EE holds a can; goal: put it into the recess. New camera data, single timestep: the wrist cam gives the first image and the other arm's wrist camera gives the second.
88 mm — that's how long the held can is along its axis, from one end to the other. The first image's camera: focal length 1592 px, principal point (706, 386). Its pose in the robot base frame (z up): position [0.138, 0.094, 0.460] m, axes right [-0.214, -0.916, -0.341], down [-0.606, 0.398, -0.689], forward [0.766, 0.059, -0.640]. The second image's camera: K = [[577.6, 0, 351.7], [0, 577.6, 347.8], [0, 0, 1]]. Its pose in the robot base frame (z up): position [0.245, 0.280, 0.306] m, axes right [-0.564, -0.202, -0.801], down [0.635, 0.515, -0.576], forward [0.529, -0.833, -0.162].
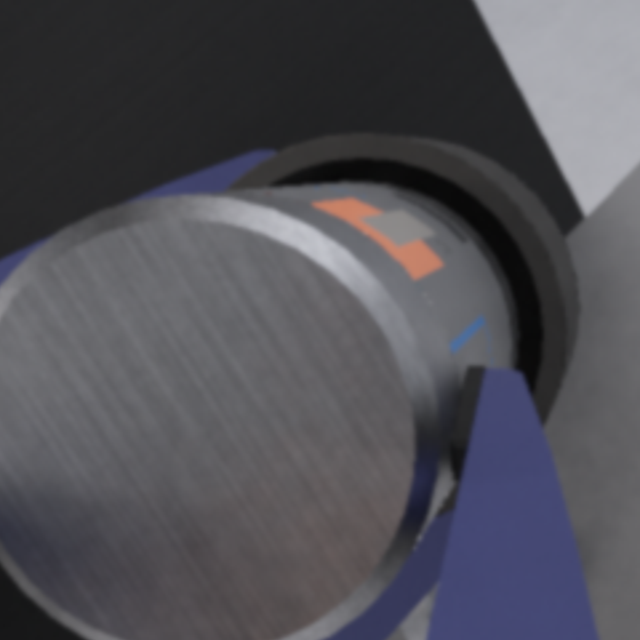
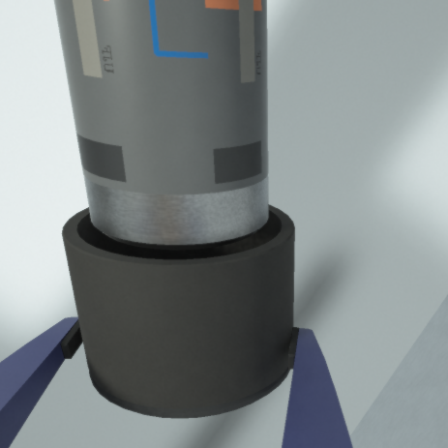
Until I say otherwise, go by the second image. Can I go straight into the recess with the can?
Yes. It's lined up and straight, so push it straight in.
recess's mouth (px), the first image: (368, 333)
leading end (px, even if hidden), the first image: (368, 333)
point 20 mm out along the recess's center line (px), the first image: (341, 350)
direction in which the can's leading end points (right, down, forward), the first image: [-0.03, -0.14, 0.99]
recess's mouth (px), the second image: (183, 222)
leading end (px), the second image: (183, 222)
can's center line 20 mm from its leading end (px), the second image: (176, 140)
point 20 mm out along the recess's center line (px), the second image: (176, 141)
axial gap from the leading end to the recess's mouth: 0.2 mm
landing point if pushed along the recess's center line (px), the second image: (183, 222)
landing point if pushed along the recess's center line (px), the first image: (368, 333)
